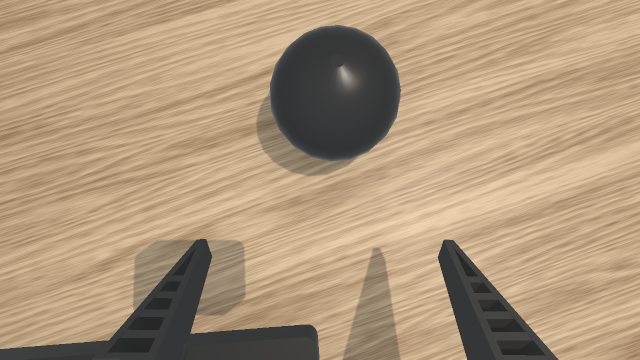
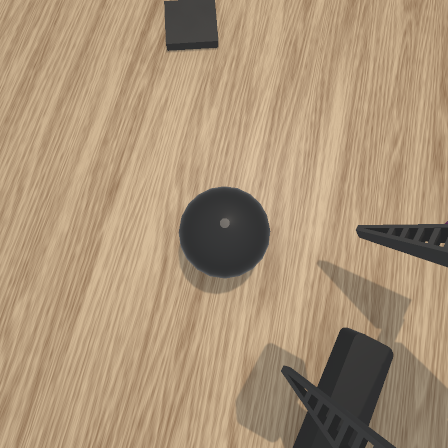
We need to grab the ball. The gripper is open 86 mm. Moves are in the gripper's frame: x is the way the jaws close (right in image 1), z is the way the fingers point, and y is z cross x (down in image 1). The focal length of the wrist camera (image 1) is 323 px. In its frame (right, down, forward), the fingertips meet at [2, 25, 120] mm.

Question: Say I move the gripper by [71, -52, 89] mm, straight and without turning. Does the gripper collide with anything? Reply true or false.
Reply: true

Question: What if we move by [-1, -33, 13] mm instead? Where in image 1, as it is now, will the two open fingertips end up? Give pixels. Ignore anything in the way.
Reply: [195, 155] and [449, 155]

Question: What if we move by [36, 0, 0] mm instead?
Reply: [306, 248] and [539, 248]

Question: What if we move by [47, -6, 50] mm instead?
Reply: [332, 156] and [512, 156]

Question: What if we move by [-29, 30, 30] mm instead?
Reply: [182, 238] and [352, 239]

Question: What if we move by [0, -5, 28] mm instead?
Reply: [224, 189] and [424, 189]

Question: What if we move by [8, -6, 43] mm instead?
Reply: [248, 166] and [433, 166]
